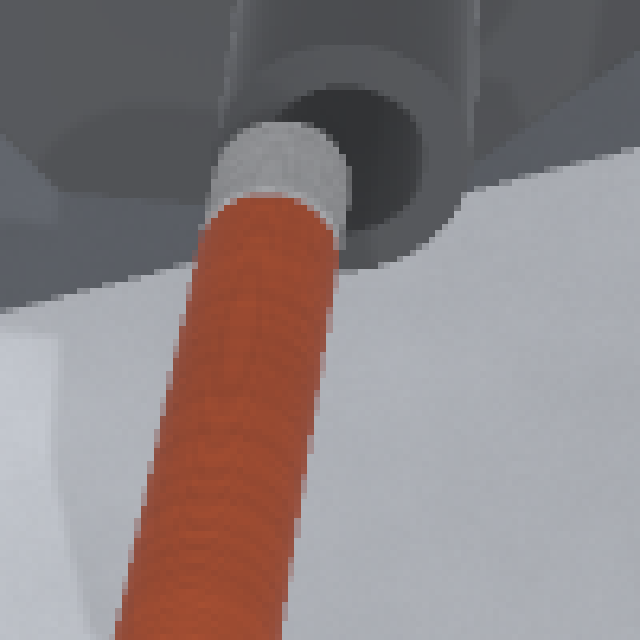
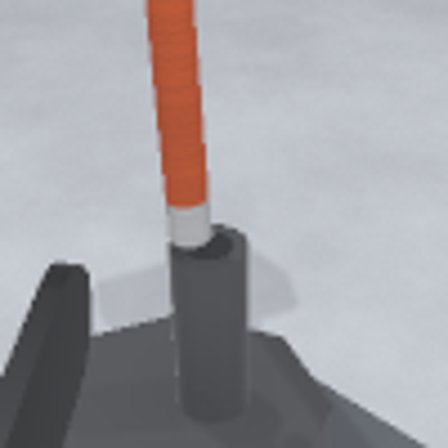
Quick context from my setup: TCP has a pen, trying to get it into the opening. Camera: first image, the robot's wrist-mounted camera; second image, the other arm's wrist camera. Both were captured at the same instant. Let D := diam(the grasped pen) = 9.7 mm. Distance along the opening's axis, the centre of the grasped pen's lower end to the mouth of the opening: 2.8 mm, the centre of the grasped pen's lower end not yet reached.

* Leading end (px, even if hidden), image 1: [283, 176]
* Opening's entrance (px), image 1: [342, 161]
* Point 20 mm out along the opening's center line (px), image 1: [327, 325]
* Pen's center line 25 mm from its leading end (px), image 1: [246, 371]
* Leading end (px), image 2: [191, 239]
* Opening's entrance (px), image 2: [208, 245]
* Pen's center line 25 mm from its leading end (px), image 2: [181, 140]
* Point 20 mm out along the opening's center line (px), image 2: [206, 169]
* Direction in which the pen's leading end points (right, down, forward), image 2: [0.04, 0.81, 0.59]
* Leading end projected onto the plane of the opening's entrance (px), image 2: [191, 249]
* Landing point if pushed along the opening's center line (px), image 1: [285, 155]

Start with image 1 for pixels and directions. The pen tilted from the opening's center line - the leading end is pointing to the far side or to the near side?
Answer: Far side

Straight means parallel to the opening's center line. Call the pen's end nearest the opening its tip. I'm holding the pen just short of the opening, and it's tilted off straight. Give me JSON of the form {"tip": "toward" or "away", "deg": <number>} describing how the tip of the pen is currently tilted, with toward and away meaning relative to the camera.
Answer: {"tip": "away", "deg": 2.6}

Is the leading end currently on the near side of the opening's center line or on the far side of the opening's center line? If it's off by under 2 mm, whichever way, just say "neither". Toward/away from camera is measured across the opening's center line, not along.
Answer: neither

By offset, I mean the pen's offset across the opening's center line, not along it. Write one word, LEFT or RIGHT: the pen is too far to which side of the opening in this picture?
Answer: LEFT

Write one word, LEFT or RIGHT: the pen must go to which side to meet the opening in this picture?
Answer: RIGHT

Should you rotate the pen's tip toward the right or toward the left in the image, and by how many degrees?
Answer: Toward the left, 2.0°

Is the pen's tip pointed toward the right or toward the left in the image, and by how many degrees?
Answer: Toward the right, 2.0°
